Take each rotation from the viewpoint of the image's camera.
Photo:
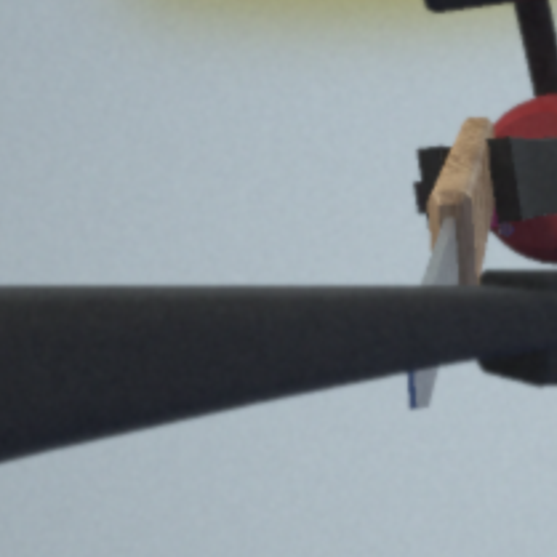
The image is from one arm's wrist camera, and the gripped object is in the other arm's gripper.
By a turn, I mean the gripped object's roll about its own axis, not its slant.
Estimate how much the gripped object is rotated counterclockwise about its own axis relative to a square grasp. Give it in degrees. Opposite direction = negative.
-8
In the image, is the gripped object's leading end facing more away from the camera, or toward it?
Toward
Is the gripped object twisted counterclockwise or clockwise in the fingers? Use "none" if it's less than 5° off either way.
Clockwise
